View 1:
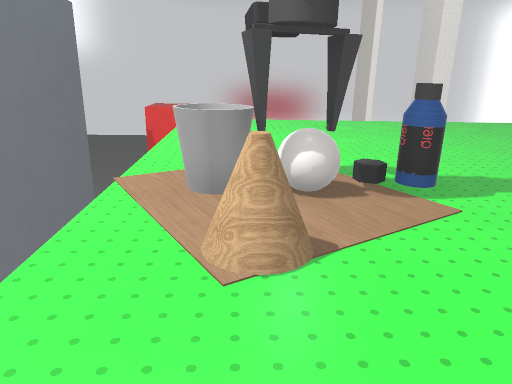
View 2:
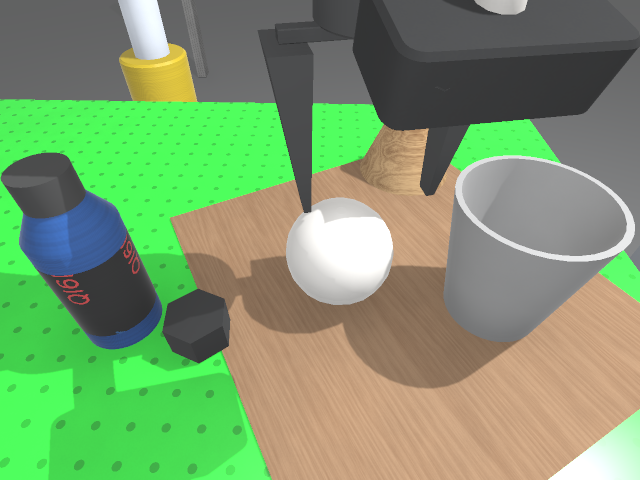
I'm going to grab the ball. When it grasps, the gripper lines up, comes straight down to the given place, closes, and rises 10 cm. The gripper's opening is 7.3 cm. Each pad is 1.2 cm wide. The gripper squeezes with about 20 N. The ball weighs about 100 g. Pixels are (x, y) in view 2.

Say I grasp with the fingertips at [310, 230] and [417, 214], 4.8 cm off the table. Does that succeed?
No
